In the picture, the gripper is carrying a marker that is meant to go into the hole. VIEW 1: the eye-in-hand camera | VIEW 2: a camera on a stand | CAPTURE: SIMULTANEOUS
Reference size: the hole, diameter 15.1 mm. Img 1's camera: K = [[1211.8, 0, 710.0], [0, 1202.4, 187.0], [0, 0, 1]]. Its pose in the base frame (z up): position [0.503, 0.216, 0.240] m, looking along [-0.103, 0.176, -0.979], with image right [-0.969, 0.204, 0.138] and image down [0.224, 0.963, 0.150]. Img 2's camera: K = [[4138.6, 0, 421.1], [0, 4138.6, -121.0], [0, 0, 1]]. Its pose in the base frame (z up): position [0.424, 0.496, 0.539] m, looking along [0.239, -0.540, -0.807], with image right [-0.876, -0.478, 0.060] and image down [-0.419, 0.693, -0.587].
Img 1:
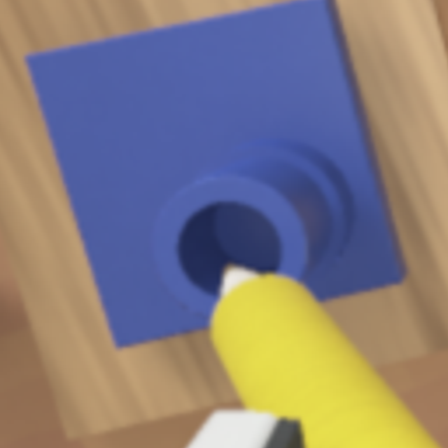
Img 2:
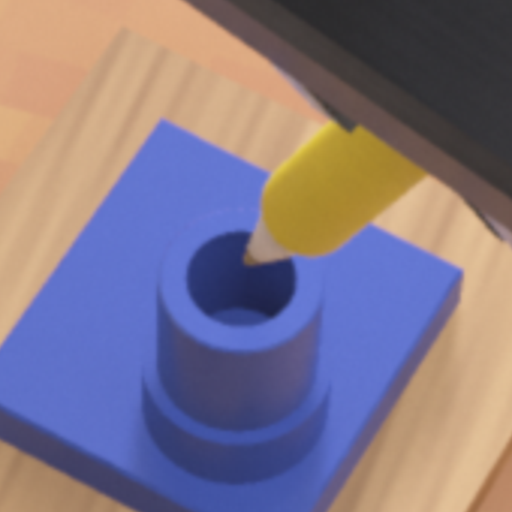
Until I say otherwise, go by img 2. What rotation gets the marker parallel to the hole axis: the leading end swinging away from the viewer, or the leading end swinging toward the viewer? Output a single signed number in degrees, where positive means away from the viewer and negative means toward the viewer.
-16

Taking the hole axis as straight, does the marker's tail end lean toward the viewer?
Yes

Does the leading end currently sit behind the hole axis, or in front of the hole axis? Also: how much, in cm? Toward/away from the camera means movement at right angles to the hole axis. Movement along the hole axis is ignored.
In front, 0.22 cm

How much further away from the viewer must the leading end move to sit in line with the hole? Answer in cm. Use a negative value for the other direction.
0.22

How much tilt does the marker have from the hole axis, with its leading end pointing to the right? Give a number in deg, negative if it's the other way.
-15

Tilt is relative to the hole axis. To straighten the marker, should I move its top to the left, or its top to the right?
Top to the left
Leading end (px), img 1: (230, 269)
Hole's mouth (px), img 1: (229, 250)
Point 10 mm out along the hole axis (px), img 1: (212, 264)
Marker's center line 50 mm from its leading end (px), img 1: (301, 377)
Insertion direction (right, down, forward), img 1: [-0.14, -0.15, 0.98]
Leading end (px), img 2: (248, 260)
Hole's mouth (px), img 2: (241, 278)
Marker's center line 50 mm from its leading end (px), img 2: (357, 166)
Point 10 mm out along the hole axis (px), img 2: (243, 240)
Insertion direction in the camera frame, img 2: [-0.06, 0.59, 0.81]
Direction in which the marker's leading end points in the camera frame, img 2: [-0.30, 0.31, 0.90]
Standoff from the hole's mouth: 0.85 cm
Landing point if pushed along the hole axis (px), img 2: (246, 293)
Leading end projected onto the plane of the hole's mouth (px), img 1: (244, 257)

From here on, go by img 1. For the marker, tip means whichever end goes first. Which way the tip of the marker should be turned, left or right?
It should be turned to the right.

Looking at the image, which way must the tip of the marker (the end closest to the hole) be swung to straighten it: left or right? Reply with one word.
right

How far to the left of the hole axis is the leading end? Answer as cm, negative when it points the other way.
-0.20

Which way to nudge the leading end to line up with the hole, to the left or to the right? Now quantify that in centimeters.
Left, 0.20 cm
